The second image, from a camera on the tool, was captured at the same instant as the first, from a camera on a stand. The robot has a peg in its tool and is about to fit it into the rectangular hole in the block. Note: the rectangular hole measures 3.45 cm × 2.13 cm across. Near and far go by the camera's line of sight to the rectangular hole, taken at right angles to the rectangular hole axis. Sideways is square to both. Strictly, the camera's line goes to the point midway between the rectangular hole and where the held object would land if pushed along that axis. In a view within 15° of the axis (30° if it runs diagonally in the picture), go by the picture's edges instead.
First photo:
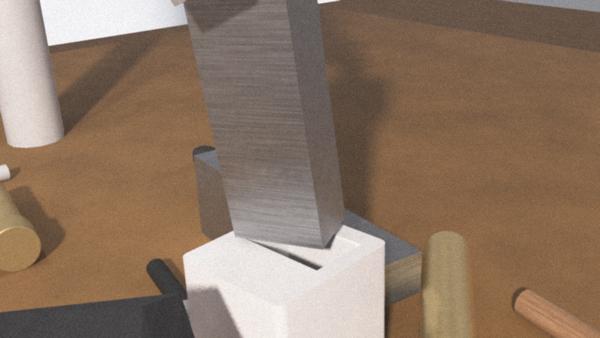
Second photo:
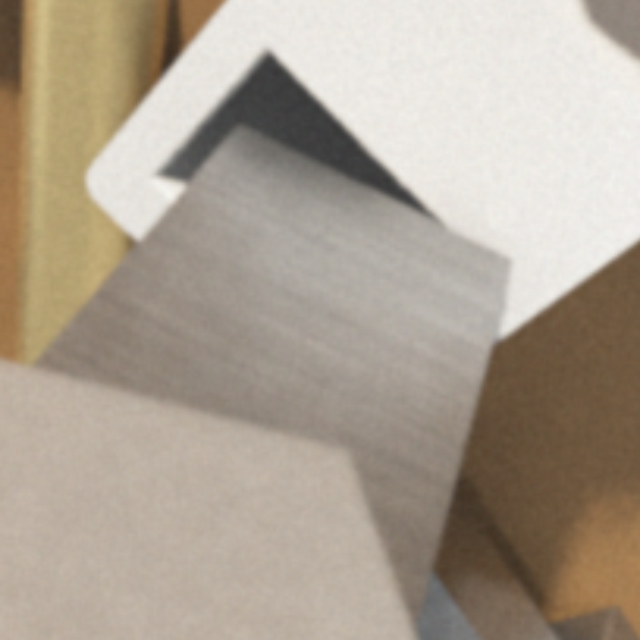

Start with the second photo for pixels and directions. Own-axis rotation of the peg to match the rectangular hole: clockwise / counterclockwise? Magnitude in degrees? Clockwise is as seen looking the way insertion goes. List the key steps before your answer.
Across its tip, its midline runs from [203, 205] to [466, 336]
Matched to the rectangular hole, that would run from [228, 166] to [435, 370]
So it's rolled about 19° counterclockwise
Answer: Clockwise, 19 degrees
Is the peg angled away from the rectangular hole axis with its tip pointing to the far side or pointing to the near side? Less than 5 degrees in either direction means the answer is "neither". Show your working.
If it were straight, the peg would be seen about 32° from end-on
It's seen about 24° from end-on
Its back end leans 32 - 24 = 8° to the near side, so its tip points to the far side
Answer: Far side
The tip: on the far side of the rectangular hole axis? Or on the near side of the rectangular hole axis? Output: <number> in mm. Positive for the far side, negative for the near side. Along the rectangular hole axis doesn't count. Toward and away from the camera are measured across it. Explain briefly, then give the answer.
The second photo: tip at [333, 270], rectangular hole at [314, 224]
The first photo: tip at [290, 226], rectangular hole at [300, 241]
Let g be the gap along the axis, d the offset away from the second photo's camera, and s the offset to the right in the second photo
s ≈ 4.7 mm
In the second photo it looks 2.9 mm out along the axis: 0.51 g + 0.86 d - 0.02 s = 2.9
In the first photo it looks 5.1 mm out along the axis: 0.88 g + 0.4 d + 0.25 s = 5.1
Solving: g = 3.9 mm, d = 1.1 mm
Answer: 1.1
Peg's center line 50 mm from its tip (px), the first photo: [267, 95]
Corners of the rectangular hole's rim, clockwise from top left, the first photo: [244, 237], [286, 216], [358, 244], [316, 269]
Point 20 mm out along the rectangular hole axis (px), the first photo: [298, 188]
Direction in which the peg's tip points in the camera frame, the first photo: [0.14, 0.87, 0.47]
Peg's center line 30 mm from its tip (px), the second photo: [273, 384]
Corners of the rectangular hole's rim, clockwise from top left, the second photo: [267, 52], [486, 273], [356, 375], [154, 179]
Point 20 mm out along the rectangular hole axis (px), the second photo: [257, 308]
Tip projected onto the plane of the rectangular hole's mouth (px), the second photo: [343, 254]
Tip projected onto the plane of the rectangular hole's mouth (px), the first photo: [290, 236]
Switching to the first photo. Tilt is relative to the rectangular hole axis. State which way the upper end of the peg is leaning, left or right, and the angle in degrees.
Left, 6 degrees
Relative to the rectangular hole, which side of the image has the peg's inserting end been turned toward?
Right
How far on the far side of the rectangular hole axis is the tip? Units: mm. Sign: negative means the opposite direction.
3.5
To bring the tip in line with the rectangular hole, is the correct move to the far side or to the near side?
Near side
